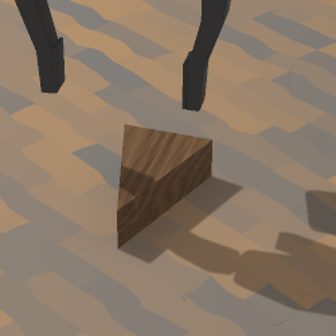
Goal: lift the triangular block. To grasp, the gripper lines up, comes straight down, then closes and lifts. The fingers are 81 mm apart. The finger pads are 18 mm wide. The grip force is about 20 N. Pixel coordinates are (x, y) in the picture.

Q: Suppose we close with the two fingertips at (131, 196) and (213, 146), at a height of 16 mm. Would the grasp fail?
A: Yes.
